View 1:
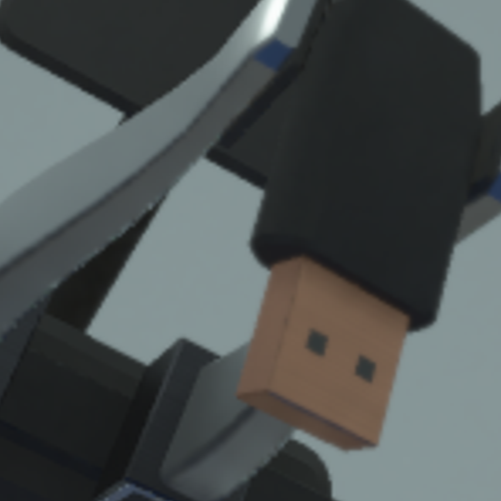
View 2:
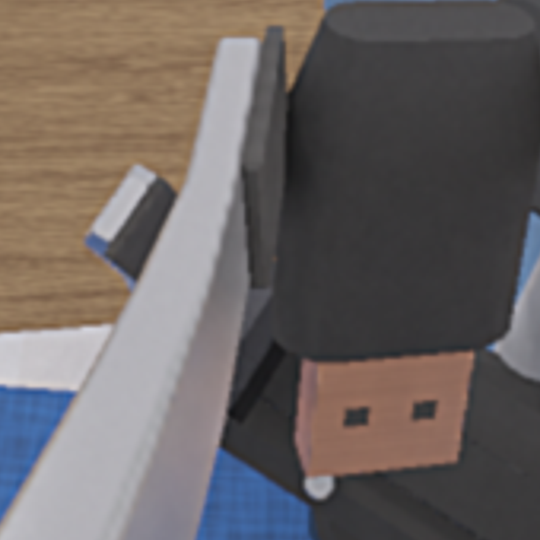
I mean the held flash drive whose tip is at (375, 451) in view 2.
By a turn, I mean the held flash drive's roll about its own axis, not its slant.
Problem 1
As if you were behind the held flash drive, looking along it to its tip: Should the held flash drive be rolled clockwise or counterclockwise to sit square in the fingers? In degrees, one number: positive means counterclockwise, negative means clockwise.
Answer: -16

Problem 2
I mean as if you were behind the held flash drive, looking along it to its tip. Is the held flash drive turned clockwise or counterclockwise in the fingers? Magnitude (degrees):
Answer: counterclockwise, 16 degrees

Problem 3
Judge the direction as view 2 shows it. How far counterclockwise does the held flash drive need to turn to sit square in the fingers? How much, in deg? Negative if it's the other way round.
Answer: -16
